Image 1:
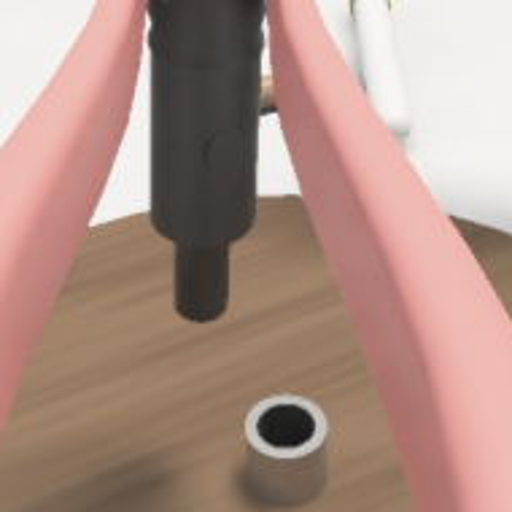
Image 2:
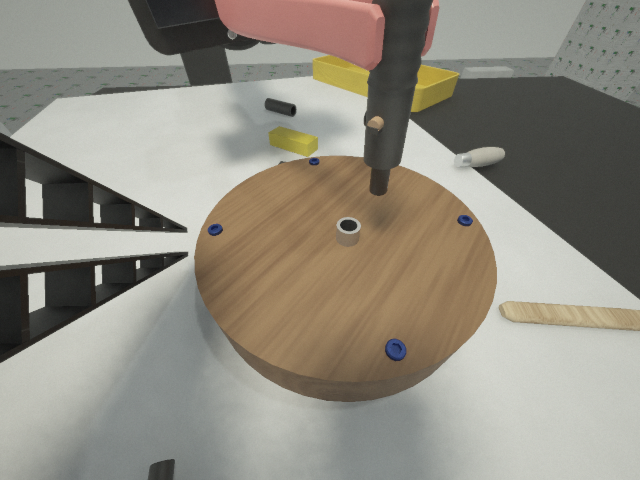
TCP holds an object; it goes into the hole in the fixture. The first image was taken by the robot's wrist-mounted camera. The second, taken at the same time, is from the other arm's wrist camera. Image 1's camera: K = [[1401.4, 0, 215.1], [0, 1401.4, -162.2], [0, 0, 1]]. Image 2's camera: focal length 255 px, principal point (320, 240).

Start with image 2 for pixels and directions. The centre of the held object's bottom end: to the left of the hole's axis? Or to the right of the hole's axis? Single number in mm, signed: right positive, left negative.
+10.1
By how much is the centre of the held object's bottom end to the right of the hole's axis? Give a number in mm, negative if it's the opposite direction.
+10.1
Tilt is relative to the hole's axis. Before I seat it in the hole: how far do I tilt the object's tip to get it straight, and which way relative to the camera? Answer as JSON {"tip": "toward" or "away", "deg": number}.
{"tip": "toward", "deg": 3}
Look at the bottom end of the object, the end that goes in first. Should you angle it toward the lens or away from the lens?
toward
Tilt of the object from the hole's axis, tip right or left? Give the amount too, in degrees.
right, 3°
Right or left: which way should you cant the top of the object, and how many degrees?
Right, 3 degrees
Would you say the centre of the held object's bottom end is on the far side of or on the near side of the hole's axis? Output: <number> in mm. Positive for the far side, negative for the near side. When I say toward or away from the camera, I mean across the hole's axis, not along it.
+3.9
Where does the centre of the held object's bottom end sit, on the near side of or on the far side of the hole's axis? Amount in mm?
far side, 3.9 mm
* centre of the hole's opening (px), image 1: (285, 425)
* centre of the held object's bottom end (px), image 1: (200, 304)
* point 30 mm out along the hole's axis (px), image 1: (277, 240)
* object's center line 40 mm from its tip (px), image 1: (206, 34)
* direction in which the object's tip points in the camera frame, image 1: [-0.02, 0.93, 0.37]
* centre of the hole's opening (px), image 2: (348, 225)
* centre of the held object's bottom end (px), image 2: (378, 190)
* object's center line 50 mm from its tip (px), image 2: (398, 34)
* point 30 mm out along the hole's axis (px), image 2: (354, 165)
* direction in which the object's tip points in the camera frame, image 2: [0.07, 0.65, 0.75]
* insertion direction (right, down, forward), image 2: [0.01, 0.68, 0.73]
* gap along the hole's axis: 17.6 mm
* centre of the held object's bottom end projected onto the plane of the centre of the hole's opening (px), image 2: (371, 222)
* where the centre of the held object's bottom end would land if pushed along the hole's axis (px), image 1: (208, 409)
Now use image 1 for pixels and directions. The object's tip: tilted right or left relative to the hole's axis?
left
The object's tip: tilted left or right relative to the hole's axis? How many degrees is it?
left, 4°
